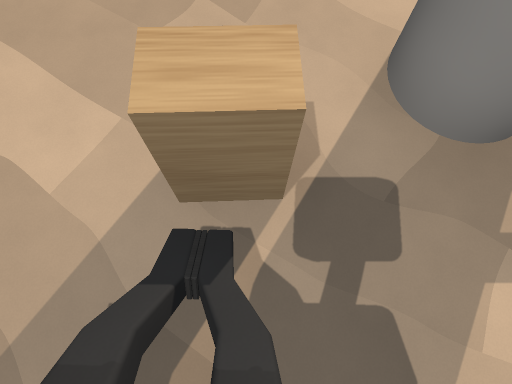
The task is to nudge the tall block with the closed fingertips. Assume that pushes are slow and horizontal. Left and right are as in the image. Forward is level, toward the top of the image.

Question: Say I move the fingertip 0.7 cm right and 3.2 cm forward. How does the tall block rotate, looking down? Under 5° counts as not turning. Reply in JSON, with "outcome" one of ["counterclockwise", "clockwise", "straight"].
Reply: {"outcome": "straight"}

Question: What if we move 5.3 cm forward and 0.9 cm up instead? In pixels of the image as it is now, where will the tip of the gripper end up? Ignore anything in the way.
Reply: (207, 111)
